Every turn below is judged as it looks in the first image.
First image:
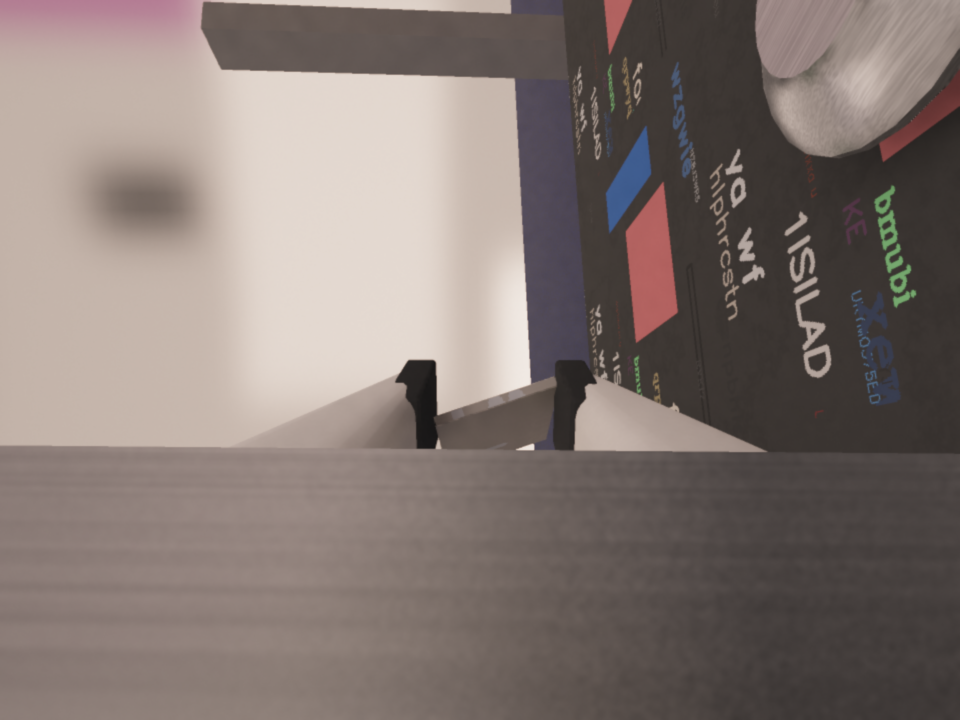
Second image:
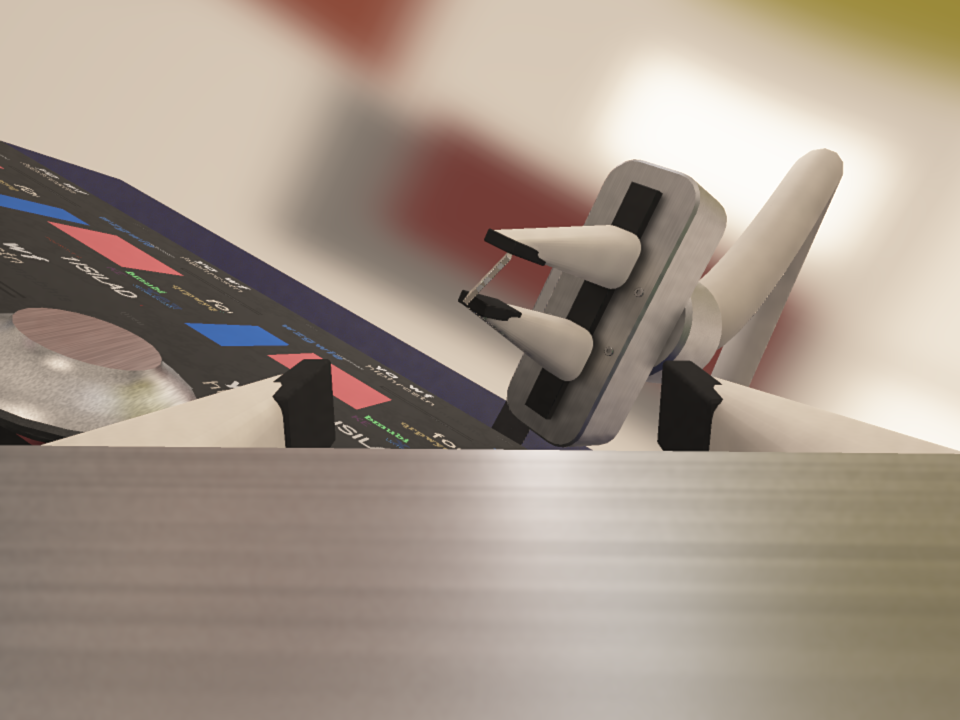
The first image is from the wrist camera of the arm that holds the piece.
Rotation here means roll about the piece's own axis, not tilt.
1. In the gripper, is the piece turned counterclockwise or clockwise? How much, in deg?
Counterclockwise, 20°
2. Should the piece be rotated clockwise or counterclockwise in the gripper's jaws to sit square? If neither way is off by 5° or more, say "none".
Clockwise
